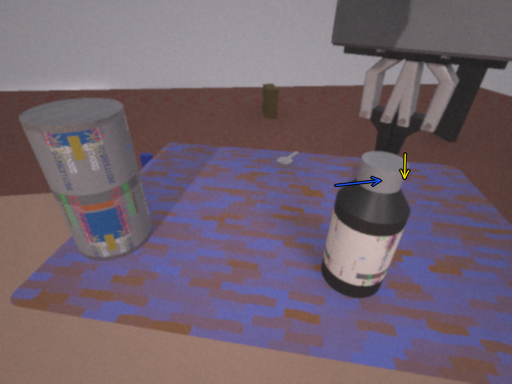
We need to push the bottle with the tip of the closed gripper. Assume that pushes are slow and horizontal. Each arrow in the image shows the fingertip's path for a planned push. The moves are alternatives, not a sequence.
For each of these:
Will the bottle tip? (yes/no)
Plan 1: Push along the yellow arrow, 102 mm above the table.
yes
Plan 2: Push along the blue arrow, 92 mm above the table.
yes
